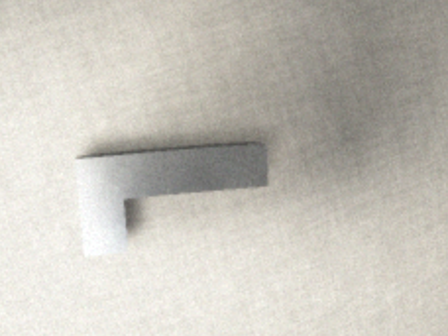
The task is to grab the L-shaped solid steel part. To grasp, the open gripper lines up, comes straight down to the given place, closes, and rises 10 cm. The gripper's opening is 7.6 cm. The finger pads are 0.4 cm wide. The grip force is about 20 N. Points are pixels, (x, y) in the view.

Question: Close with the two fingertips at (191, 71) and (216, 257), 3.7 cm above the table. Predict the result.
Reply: The fingers miss it, and close on air.
